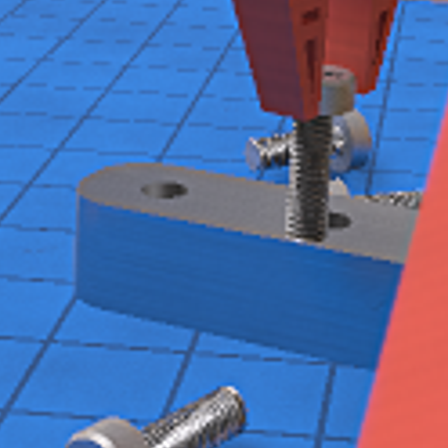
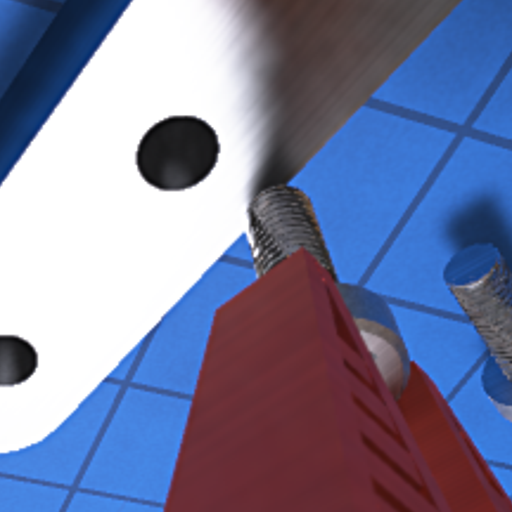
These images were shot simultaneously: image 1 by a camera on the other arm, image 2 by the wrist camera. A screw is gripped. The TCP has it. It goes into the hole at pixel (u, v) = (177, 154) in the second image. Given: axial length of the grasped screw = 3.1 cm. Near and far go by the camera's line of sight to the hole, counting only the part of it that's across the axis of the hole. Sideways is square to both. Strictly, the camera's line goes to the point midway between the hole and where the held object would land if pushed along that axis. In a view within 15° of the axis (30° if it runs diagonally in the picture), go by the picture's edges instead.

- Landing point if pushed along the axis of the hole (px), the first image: (305, 246)
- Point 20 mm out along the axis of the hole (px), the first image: (331, 119)
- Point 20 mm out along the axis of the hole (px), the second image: (201, 259)
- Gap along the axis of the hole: 1.9 mm

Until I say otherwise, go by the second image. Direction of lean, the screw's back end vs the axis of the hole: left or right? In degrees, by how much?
Left, 1°

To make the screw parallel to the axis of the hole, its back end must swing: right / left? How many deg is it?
Right, 1°
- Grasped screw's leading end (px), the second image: (277, 214)
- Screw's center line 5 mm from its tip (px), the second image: (284, 238)
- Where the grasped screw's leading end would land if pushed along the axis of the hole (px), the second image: (274, 205)

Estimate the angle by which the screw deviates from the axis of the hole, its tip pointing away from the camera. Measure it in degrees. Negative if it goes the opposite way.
2
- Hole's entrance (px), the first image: (327, 220)
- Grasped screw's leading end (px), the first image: (306, 236)

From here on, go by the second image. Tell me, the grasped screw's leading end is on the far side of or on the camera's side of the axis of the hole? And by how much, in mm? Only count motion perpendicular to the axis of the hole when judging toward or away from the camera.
Far side, 10.7 mm
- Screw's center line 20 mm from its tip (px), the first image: (312, 129)
